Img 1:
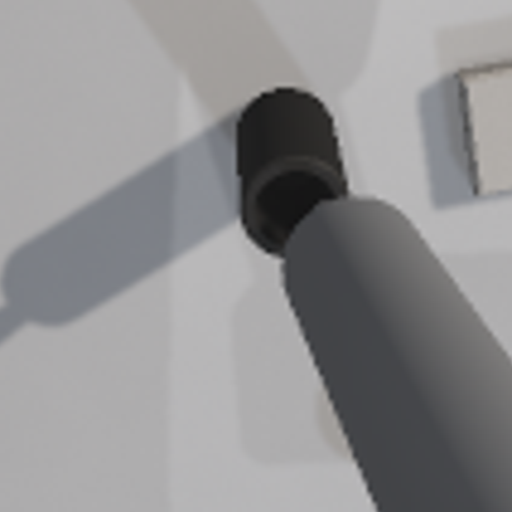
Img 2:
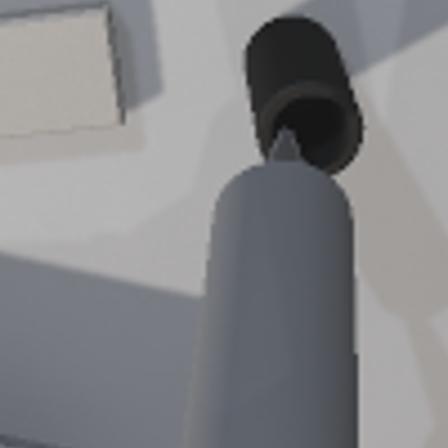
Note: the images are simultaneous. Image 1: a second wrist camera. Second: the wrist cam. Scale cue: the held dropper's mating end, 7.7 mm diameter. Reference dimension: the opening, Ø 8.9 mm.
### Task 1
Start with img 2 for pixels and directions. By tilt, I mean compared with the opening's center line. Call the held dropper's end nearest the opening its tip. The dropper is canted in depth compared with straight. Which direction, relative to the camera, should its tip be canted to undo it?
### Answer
Away from the camera
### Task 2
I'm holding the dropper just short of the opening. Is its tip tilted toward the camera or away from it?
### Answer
Toward the camera.
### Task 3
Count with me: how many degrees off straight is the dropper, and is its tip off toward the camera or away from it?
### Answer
4 degrees, toward the camera.
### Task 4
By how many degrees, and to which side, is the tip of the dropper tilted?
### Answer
7° to the right
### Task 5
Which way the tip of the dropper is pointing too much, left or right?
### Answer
It points too much to the right.
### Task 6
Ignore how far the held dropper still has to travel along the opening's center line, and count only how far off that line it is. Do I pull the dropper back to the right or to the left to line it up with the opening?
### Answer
right
